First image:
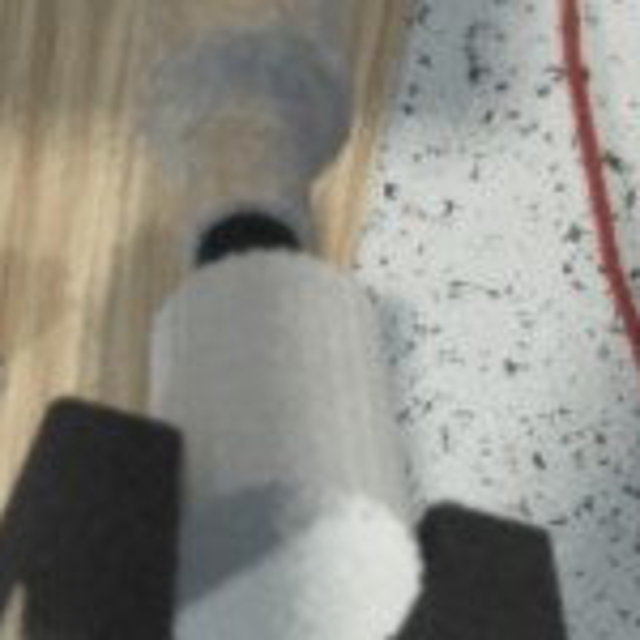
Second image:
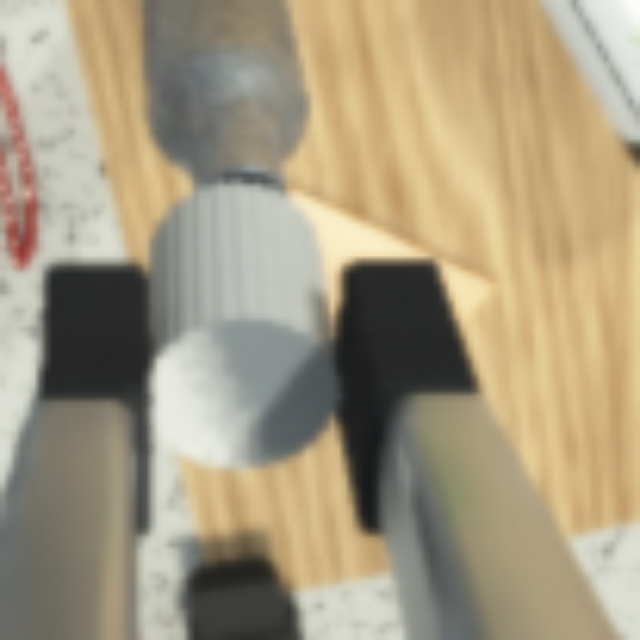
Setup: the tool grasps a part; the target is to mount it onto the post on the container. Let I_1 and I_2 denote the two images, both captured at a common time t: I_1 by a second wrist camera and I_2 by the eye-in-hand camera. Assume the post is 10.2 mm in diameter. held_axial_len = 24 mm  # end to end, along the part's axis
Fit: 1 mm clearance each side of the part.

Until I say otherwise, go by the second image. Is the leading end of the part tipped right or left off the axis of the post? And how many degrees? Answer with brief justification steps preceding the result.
Leading end at (235, 255)
20 mm back along its center line: (241, 370)
If it were straight, that would be at (249, 371)
The difference has a component of 7.8 px left
At about 11.03 px/mm, that's 7.8 / 11.03 = 0.7 mm
Its back end leans asin(0.7 / 20) = 2° that way, so its leading end points right
=> right, 2 degrees

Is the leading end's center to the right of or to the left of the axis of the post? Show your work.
Leading end at (235, 255), post at (242, 208)
Gap along the axis ≈ 9.9 mm
Pushed straight on, it lands at (228, 205)
Its miss has a component of 12.9 px left
Scale that way ≈ 9.5 px/mm
Offset = 12.9 / 9.5 = 1.4 mm
=> left
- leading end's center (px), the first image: (267, 344)
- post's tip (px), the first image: (249, 256)
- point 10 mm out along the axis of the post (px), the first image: (251, 335)
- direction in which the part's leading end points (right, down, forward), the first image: [-0.06, -0.47, 0.88]
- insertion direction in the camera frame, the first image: [-0.03, -0.46, 0.89]
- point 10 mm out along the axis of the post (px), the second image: (249, 258)
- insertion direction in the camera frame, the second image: [-0.05, -0.37, 0.93]
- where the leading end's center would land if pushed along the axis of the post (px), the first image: (265, 264)
